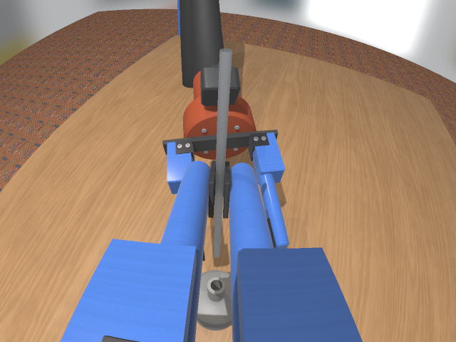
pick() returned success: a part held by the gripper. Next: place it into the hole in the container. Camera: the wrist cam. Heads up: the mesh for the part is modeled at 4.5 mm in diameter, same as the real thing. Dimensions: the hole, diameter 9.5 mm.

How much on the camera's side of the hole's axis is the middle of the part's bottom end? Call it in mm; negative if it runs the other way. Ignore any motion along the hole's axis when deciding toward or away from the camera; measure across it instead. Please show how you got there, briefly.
Lower end at (216, 255), hole at (216, 285)
Gap along the axis ≈ 15.2 mm
Pushed straight in, it lands at (216, 262)
Its miss has a component of 23.0 px further from the camera
Scale that way ≈ 1.13 px/mm
Offset = 23.0 / 1.13 = 20.4 mm
Final answer: -20.4
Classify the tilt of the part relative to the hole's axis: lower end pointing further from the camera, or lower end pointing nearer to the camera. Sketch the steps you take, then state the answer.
Lower end at (216, 255)
50 mm back along its center line: (218, 220)
If it were straight, that would be at (218, 225)
The difference has a component of 5.0 px further from the camera
At about 1.39 px/mm, that's 5.0 / 1.39 = 3.6 mm
Its tail end leans asin(3.6 / 50) = 4° that way, so its lower end points nearer to the camera
Final answer: nearer
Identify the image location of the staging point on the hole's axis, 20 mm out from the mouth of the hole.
(216, 278)
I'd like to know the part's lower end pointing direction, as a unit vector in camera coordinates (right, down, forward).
[-0.05, 0.71, 0.70]
